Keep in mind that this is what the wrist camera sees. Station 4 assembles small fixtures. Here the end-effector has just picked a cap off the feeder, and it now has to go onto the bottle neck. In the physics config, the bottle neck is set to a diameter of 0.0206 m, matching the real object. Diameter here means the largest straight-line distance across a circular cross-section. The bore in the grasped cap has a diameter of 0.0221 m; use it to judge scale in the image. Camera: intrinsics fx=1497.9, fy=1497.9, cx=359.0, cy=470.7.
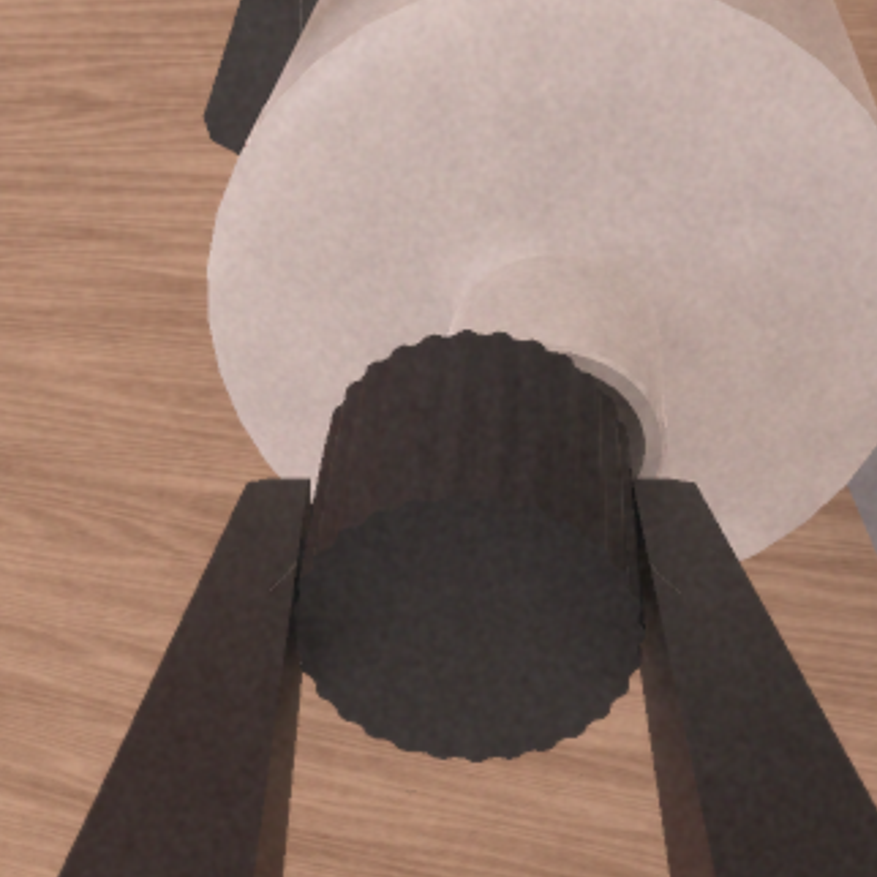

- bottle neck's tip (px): (547, 448)
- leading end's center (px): (475, 461)
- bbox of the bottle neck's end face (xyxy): [437, 352, 661, 537]
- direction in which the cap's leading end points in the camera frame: [0.10, -0.58, 0.81]
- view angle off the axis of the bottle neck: 34 deg
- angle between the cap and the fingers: 3 deg
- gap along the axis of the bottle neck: 1 mm
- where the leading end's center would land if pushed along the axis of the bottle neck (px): (476, 452)
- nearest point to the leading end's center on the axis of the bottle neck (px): (547, 457)
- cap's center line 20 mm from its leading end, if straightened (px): (458, 607)
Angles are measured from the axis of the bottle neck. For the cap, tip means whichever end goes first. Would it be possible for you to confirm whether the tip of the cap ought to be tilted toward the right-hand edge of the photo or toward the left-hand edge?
It ought to be tilted toward the right-hand edge.
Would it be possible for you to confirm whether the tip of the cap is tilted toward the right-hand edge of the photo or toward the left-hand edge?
It is tilted toward the left-hand edge.
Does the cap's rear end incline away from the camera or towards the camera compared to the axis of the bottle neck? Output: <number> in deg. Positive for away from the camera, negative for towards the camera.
0
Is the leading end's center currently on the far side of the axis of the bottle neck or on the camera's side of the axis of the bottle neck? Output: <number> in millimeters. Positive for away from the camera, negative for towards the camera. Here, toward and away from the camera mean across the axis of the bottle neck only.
1
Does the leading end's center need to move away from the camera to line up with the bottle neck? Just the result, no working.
no
